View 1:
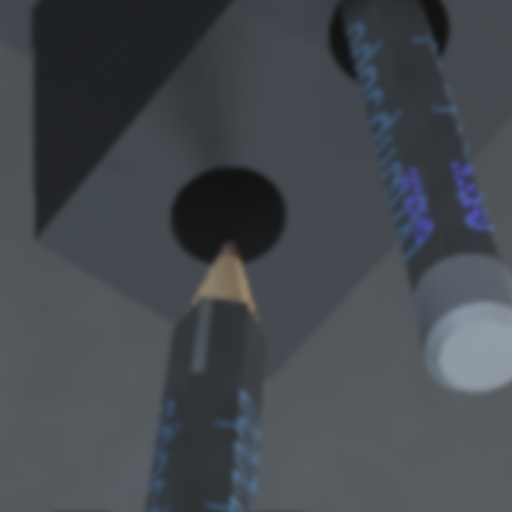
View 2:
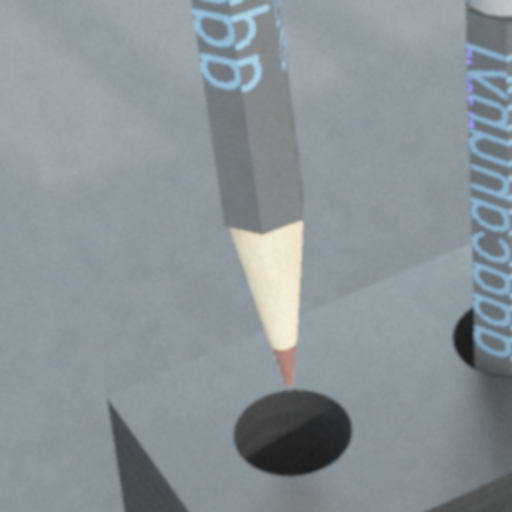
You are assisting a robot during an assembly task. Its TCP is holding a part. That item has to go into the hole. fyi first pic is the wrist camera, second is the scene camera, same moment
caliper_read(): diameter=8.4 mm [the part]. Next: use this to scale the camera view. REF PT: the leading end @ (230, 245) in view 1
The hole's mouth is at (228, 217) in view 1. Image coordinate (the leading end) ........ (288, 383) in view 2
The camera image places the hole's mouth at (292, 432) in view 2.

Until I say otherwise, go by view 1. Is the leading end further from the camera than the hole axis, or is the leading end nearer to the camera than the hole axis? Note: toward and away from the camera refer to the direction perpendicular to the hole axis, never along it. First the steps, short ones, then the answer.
View 1: leading end at (230, 245), hole at (228, 217)
View 2: leading end at (288, 383), hole at (292, 432)
Let g be the gap along the axis, d the offset away from view 1's camera, and s the offset to the right in view 1
s ≈ -0.2 mm
In view 1 it looks 2.7 mm out along the axis: 0.53 g + 0.85 d = 2.7
In view 2 it looks 4.7 mm out along the axis: 0.69 g - 0.68 d - 0.26 s = 4.7
Solving: g = 6.1 mm, d = -0.6 mm
Final answer: Nearer
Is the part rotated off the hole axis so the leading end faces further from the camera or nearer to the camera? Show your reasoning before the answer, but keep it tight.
If it were straight, the part would be seen about 33° from end-on
It's seen about 24° from end-on
Its back end leans 33 - 24 = 9° nearer to the camera, so its leading end points further from the camera
Final answer: Further
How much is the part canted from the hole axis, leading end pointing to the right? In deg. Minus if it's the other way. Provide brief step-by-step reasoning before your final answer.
Leading end at (230, 245)
30 mm back along its center line: (213, 390)
If it were straight, that would be at (256, 434)
The difference has a component of 36.3 px to the left
At about 11.68 px/mm, that's 36.3 / 11.68 = 3.1 mm
Its back end leans asin(3.1 / 30) = 6° that way, so its leading end points to the right
Final answer: +6
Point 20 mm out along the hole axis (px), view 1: (244, 332)
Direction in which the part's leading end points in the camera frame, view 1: [0.00, -0.49, 0.87]
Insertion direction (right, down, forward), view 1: [-0.12, -0.61, 0.78]
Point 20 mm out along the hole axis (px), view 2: (279, 285)
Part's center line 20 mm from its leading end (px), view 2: (264, 208)
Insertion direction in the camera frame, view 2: [0.02, 0.70, 0.71]
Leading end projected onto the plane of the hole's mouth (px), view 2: (292, 426)
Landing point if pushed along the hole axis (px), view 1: (225, 211)
